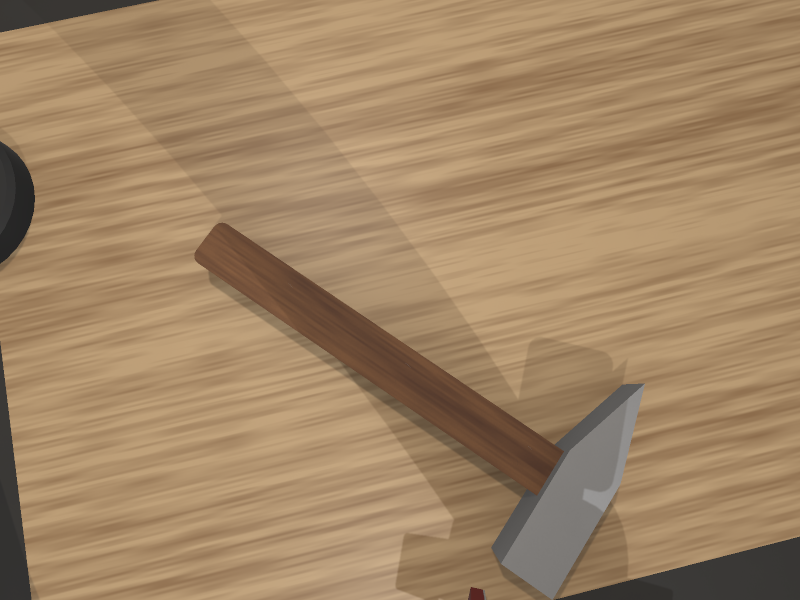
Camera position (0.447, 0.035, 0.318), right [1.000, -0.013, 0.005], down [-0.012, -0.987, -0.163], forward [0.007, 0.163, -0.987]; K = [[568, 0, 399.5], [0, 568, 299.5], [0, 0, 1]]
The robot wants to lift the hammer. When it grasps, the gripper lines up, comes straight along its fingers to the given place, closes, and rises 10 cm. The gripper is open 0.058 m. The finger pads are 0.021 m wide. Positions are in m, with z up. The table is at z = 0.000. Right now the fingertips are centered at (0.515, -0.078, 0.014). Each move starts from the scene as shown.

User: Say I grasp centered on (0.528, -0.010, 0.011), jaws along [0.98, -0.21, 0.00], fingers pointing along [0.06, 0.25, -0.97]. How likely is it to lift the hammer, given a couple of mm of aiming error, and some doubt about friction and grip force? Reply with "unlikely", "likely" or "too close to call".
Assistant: unlikely

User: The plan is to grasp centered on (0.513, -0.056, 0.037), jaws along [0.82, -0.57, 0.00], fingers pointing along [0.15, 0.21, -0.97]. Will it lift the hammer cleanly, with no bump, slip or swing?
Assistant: No
